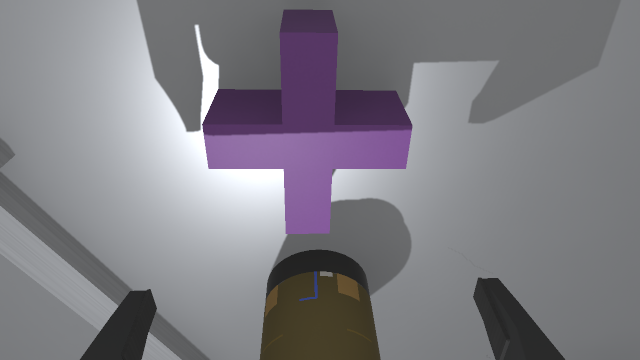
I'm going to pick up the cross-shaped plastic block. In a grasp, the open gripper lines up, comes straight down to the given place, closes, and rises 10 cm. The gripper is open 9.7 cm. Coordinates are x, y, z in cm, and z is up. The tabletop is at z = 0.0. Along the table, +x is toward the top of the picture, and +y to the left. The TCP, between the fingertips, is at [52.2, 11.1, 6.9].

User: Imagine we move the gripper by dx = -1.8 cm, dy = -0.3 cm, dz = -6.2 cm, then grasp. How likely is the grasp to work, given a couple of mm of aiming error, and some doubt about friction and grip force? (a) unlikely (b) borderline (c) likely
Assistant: b

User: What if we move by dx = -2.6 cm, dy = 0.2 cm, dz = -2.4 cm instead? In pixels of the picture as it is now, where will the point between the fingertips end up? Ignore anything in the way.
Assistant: [309, 291]
